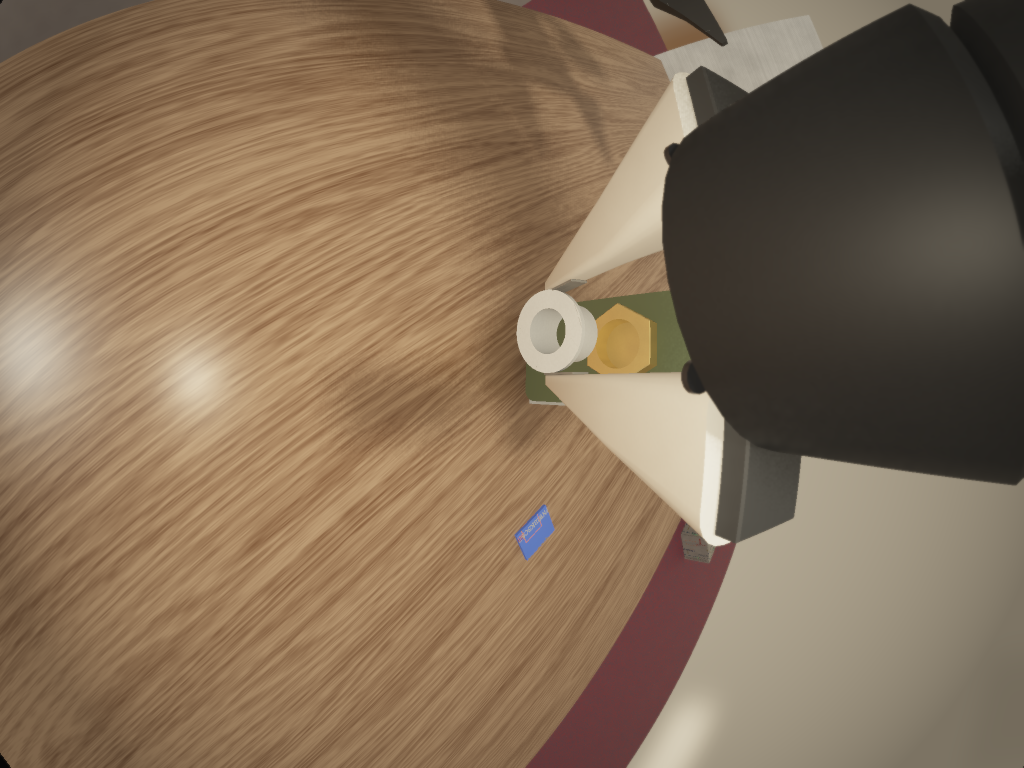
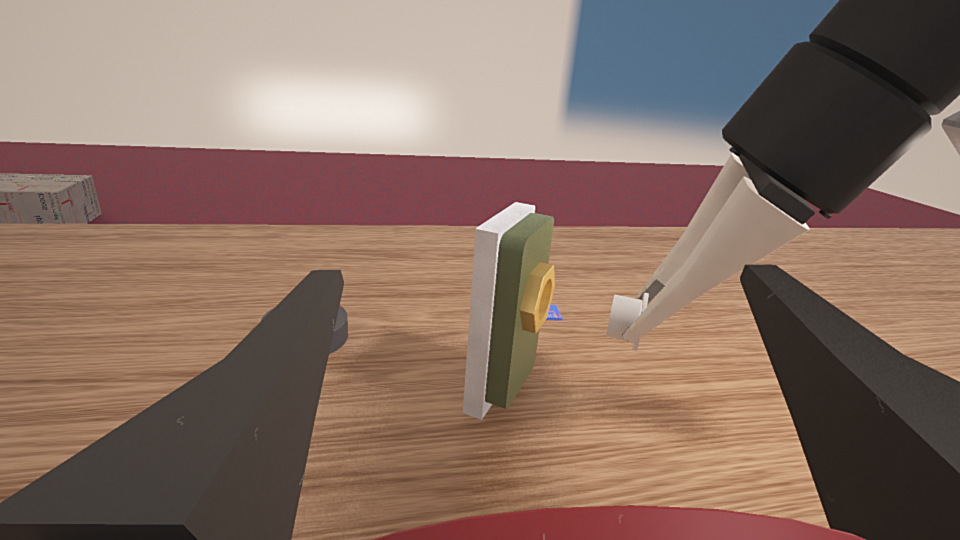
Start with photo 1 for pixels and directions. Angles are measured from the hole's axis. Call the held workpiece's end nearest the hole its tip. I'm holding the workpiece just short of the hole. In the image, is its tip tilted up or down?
Up
